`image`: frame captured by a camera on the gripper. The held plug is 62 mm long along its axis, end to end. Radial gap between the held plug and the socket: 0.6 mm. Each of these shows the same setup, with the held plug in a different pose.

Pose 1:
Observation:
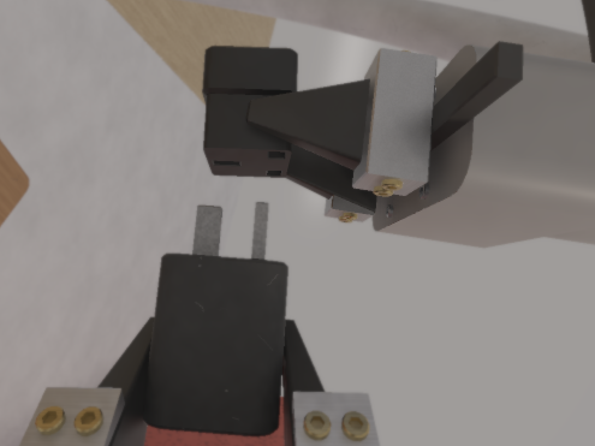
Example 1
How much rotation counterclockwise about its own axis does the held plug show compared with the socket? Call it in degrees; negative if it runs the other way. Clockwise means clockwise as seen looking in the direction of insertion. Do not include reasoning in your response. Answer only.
0
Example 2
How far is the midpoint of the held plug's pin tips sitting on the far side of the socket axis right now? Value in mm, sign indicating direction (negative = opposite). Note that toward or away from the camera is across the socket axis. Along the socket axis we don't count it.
-5.8
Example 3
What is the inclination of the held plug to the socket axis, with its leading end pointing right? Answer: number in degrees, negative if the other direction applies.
2

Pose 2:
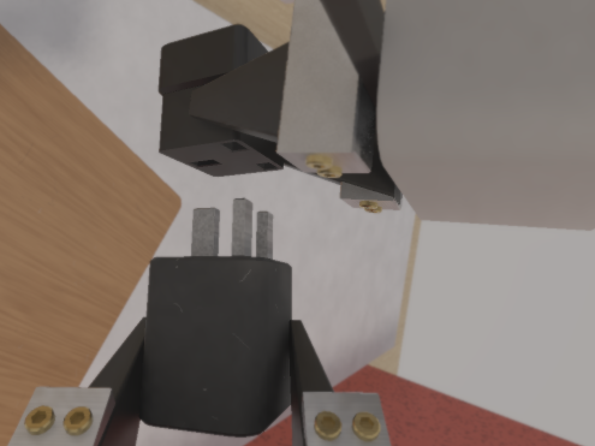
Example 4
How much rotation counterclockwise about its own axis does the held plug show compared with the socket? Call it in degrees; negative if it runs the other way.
-8
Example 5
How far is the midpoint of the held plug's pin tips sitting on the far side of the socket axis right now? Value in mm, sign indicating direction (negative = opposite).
6.7
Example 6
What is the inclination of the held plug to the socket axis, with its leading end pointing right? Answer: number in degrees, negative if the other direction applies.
0

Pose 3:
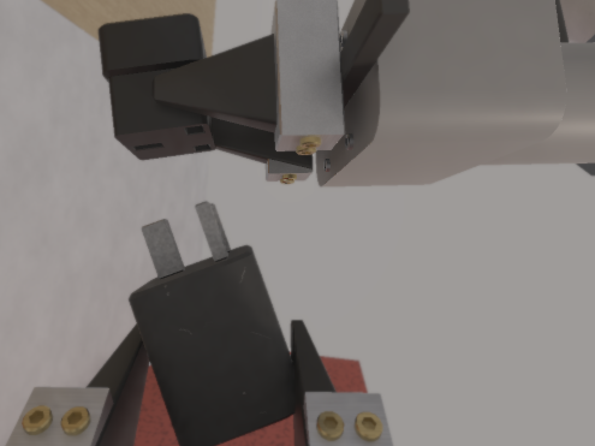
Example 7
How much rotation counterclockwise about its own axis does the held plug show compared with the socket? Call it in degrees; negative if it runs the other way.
1
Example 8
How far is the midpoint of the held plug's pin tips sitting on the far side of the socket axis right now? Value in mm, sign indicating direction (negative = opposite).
-5.3
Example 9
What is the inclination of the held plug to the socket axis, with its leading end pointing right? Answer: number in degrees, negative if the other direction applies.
-12

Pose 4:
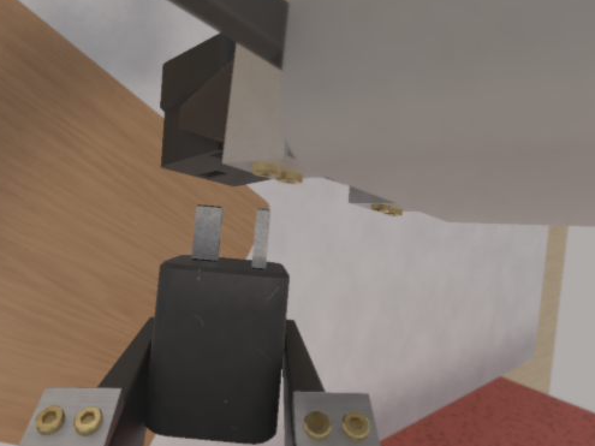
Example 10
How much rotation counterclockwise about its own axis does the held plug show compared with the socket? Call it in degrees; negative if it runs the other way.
-42
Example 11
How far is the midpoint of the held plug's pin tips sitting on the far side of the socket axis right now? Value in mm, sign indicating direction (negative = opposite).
2.2
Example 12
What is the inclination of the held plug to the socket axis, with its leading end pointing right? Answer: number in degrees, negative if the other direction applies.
3

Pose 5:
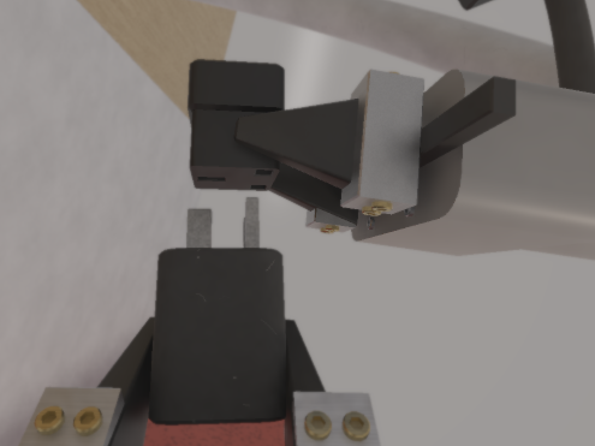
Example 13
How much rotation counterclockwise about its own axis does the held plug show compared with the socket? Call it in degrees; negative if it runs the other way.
1
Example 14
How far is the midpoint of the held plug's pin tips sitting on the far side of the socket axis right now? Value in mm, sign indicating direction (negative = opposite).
-0.2
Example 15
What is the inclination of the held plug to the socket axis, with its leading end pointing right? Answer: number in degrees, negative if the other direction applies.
-1
